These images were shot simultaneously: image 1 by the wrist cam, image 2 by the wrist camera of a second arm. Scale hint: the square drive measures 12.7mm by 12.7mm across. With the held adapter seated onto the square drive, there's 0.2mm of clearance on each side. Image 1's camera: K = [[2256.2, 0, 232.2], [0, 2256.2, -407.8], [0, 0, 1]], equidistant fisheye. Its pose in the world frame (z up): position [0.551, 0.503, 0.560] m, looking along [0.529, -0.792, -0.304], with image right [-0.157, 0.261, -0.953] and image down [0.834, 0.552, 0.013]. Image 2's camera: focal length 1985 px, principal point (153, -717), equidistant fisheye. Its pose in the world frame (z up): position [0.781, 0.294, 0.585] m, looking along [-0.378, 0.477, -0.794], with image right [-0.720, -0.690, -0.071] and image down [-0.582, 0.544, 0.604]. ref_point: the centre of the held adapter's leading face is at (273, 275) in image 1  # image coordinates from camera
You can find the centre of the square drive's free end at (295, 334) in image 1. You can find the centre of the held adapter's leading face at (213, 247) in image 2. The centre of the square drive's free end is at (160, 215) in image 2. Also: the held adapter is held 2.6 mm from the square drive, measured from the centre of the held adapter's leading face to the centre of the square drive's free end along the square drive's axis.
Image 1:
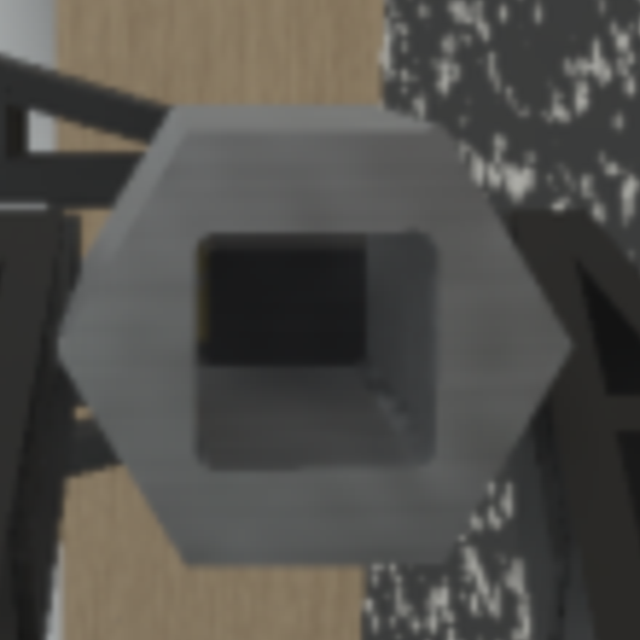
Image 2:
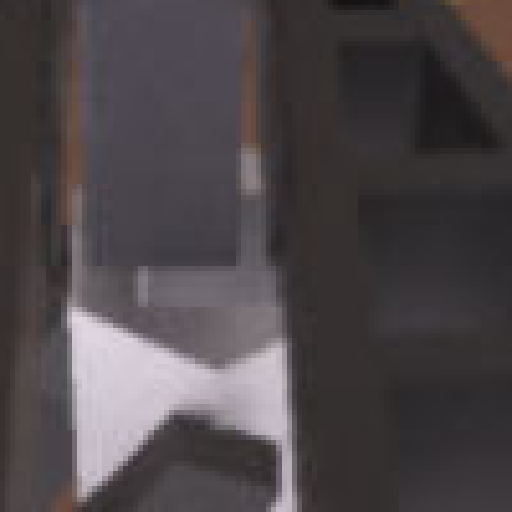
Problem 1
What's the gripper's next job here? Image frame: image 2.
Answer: Shift the held adapter 4.6 mm to the left and 1.5 mm away from the viewer. Then guide it straight on.
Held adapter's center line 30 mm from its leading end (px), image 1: (306, 334)
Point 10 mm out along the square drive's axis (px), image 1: (300, 354)
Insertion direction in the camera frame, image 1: [-0.01, 0.19, 0.98]
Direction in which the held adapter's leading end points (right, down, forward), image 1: [-0.04, 0.19, 0.98]
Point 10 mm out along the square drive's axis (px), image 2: (160, 288)
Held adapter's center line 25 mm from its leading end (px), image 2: (208, 409)
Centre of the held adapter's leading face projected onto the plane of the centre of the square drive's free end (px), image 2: (214, 228)
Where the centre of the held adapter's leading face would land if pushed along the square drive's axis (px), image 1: (272, 271)
